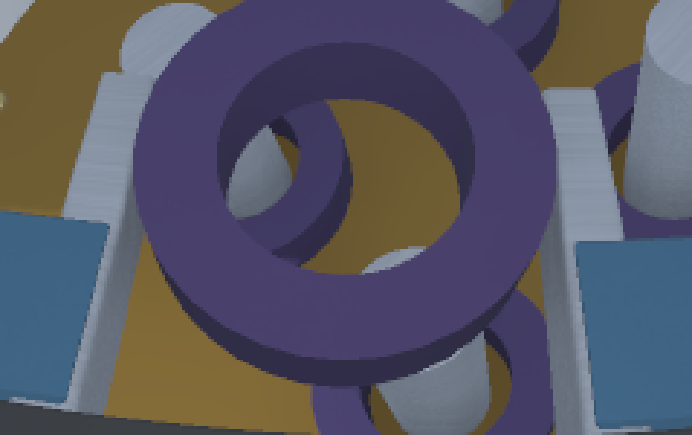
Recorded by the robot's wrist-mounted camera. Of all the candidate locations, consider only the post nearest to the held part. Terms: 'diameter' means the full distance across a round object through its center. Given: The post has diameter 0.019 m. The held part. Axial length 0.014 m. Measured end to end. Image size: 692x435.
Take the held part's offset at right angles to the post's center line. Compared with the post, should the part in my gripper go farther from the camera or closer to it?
It should go closer to the camera.
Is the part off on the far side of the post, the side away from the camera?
Yes
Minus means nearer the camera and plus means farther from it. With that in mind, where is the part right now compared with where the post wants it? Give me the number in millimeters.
+5.5 mm
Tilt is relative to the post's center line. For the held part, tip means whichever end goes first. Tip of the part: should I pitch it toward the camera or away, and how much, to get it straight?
Toward, 4.8°
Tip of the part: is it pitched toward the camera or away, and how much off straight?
Away, 4.8°
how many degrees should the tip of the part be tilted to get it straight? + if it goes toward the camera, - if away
+4.8°
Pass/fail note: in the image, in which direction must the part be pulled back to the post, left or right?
Right
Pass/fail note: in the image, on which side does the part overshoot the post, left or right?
Left
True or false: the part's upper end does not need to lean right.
true
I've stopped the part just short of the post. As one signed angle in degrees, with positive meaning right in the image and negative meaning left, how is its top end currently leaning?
9.1°
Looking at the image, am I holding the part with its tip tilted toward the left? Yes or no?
Yes
